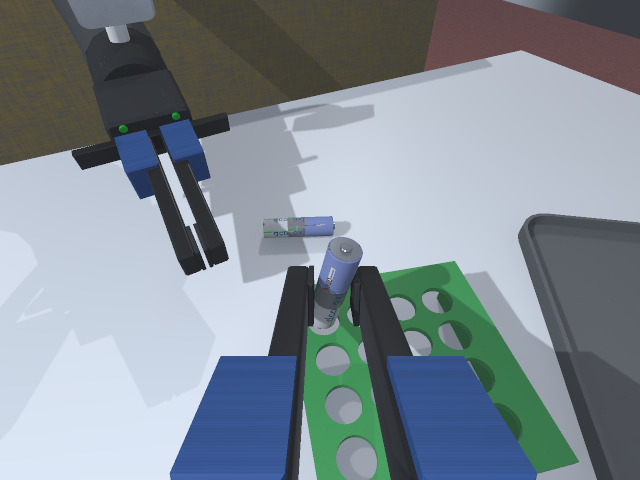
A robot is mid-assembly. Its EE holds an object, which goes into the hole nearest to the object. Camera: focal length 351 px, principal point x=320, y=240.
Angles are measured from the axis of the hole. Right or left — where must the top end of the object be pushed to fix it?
It must be pushed to the left.
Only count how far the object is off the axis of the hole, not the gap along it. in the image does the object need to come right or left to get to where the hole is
right
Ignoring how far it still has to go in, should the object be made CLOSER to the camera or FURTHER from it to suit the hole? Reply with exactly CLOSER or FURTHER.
CLOSER
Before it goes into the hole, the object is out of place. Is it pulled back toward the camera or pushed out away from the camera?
Pushed out
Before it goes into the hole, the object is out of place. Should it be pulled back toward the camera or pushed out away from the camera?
Pulled back
